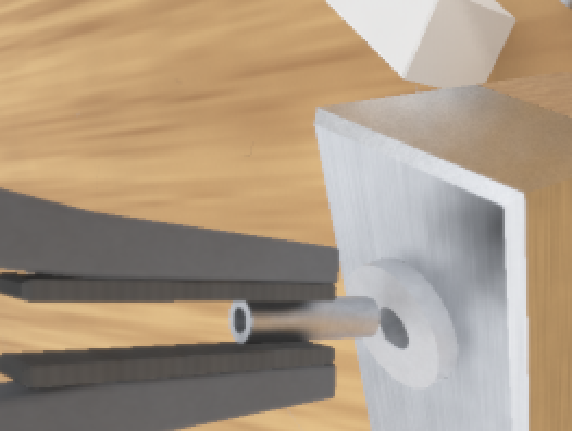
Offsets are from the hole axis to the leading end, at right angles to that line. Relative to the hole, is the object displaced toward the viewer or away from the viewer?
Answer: Toward the viewer

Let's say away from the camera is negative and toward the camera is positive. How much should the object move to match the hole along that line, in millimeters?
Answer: -1.3 mm

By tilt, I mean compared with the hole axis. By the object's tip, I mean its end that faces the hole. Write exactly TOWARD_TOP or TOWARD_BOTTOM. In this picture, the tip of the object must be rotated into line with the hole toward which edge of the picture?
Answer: TOWARD_TOP

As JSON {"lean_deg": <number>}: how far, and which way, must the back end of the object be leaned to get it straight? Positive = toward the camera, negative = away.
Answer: {"lean_deg": -8}

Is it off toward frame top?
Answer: Yes

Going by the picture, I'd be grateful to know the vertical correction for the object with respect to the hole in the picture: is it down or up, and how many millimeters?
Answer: Down, 3.1 mm

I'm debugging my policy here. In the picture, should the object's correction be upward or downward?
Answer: Downward
